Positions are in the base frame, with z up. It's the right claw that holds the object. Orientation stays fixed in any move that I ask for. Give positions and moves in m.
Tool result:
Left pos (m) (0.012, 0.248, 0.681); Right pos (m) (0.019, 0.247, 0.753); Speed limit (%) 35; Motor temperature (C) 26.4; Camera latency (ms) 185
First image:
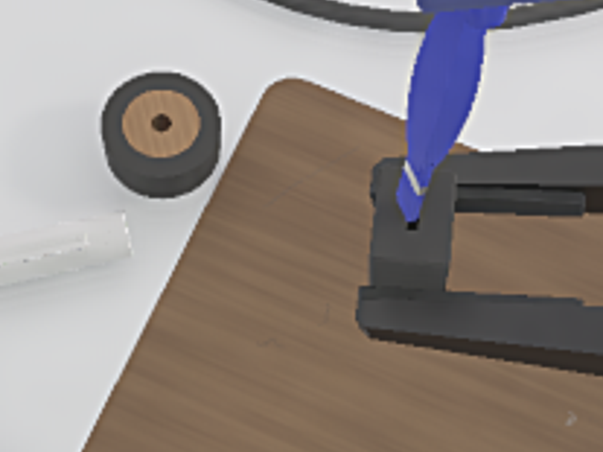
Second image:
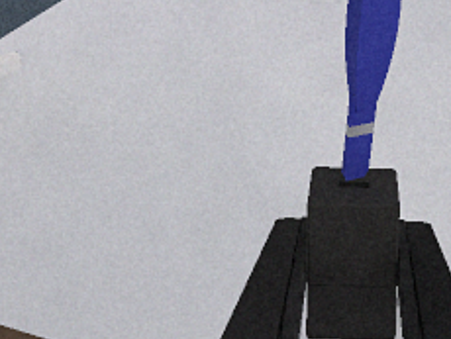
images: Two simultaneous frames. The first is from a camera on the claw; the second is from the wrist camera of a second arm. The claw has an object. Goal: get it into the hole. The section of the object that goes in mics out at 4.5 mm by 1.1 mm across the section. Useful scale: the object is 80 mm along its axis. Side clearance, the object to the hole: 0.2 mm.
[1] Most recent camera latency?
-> 185 ms
